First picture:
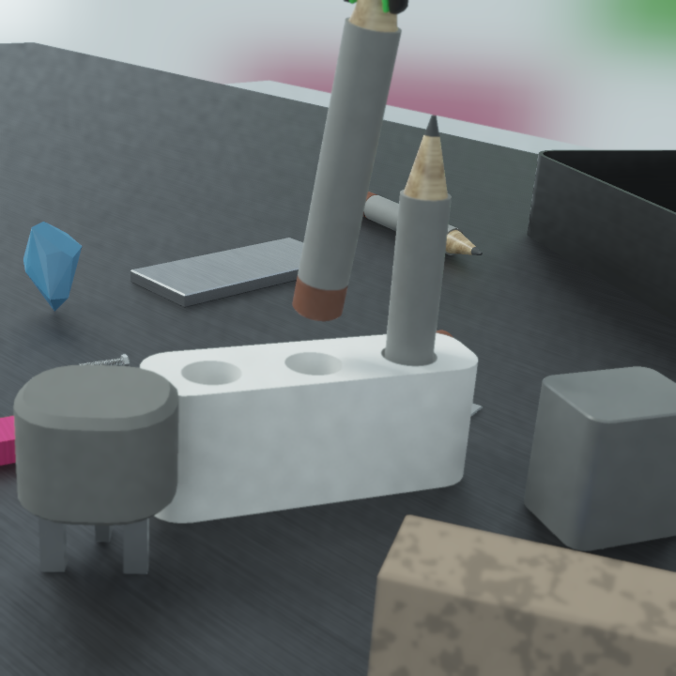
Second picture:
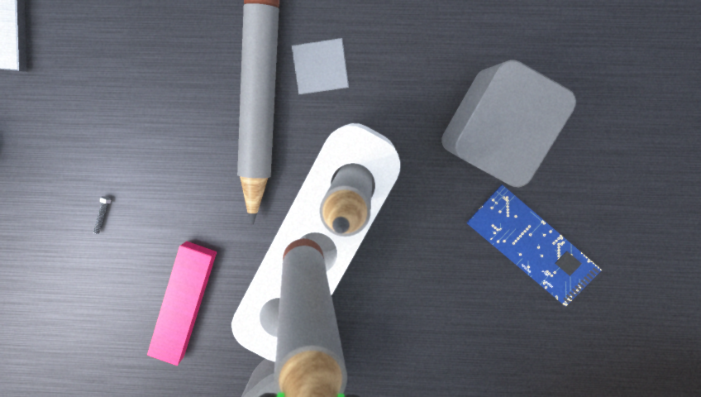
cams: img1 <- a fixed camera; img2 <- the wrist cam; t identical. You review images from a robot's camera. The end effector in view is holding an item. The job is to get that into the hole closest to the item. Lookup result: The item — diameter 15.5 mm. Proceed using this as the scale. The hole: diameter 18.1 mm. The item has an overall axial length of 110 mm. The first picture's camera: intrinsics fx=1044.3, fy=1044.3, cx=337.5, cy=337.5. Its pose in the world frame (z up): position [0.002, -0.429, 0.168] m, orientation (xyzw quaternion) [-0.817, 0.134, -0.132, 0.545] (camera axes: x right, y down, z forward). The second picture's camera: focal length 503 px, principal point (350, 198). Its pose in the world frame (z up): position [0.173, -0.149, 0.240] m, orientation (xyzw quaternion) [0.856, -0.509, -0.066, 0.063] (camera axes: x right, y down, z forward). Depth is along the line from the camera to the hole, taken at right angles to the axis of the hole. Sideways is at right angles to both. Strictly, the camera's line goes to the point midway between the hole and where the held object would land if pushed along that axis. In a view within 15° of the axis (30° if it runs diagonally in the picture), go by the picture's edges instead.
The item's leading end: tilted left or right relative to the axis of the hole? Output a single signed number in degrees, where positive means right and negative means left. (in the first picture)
-7

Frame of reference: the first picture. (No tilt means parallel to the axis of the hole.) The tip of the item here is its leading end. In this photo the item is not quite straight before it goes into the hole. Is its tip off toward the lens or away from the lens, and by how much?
Away from the lens, 6°

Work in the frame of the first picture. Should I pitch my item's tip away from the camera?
No.

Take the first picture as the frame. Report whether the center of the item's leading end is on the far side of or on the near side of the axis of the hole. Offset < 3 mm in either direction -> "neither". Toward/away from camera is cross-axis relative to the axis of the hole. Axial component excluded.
Far side

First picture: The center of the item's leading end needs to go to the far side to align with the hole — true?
No
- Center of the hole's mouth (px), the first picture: (313, 363)
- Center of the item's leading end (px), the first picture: (316, 310)
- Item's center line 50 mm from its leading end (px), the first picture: (347, 155)
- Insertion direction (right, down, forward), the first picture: [-0.07, 0.93, 0.37]
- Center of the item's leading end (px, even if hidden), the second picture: (303, 257)
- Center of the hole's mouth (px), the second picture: (315, 253)
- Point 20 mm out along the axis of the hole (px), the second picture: (309, 268)
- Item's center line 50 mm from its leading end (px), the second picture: (306, 310)
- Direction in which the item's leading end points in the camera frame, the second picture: [-0.11, -0.18, 0.98]
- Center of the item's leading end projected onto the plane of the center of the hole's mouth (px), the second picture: (308, 246)
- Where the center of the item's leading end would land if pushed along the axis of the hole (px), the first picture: (313, 358)
